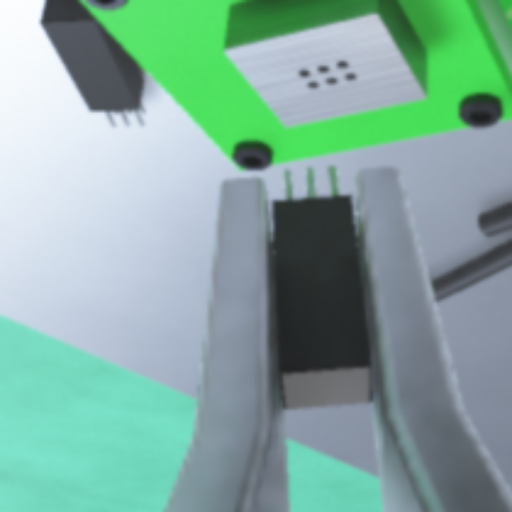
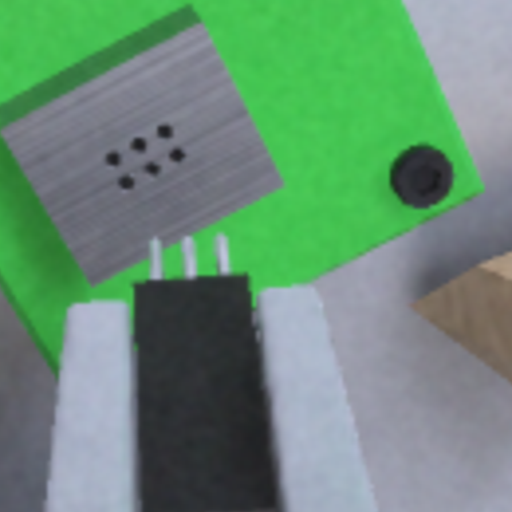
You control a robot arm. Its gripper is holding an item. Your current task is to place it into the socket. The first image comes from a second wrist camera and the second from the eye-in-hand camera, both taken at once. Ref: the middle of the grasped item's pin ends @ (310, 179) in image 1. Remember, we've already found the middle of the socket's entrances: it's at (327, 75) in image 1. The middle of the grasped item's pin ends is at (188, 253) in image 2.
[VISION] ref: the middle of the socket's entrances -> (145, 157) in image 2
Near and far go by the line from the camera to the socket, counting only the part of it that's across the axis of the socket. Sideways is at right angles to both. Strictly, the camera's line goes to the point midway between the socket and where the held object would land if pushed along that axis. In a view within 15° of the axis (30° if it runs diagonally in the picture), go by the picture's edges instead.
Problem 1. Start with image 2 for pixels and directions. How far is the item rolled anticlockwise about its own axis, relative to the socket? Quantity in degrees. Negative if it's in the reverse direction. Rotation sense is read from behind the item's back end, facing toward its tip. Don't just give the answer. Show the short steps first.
Across its tip, its midline runs from (152, 256) to (225, 250)
Matched to the socket, that would run from (155, 266) to (222, 240)
So it's rolled about 21° clockwise
Answer: -21
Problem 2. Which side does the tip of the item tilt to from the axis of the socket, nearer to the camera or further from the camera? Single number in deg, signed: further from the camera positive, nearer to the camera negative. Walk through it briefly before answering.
Tip at (188, 253)
20 mm back along its center line: (203, 439)
If it were straight, that would be at (236, 366)
The difference has a component of 61.2 px further from the camera
At about 12.79 px/mm, that's 61.2 / 12.79 = 4.8 mm
Its back end leans asin(4.8 / 20) = 14° that way, so its tip points nearer to the camera
Answer: -14
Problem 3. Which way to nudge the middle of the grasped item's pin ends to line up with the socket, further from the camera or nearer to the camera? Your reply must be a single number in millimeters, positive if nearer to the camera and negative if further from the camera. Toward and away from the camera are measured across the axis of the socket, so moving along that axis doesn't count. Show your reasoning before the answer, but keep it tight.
Image 2: tip at (188, 253), socket at (145, 157)
Image 1: tip at (310, 179), socket at (327, 75)
Let g be the gap along the axis, d the offset away from image 2's camera, and s the offset to the right in image 2
s ≈ 0.2 mm
In image 2 it looks 8.2 mm out along the axis: 0.35 g + 0.94 d = 8.2
In image 1 it looks 11.7 mm out along the axis: 0.8 g - 0.56 d + 0.21 s = 11.7
Solving: g = 16.4 mm, d = 2.6 mm
Answer: 2.6
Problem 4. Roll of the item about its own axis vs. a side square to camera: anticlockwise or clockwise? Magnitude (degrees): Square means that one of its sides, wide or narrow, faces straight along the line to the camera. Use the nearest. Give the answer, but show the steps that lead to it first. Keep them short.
Across its tip, its midline runs from (152, 256) to (225, 250)
Square to the camera, that would run from (152, 256) to (225, 250)
So it's rolled about 0°
Answer: 0 degrees
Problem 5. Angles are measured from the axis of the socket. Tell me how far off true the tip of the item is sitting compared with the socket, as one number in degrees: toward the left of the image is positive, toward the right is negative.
-12°
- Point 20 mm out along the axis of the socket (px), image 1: (318, 217)
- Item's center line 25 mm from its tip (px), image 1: (323, 349)
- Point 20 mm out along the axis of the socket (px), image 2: (180, 242)
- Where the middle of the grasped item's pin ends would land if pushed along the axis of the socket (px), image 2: (159, 183)
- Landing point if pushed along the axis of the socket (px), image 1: (318, 62)
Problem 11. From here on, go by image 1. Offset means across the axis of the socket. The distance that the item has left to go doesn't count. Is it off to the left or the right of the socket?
left
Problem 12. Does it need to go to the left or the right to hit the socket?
right
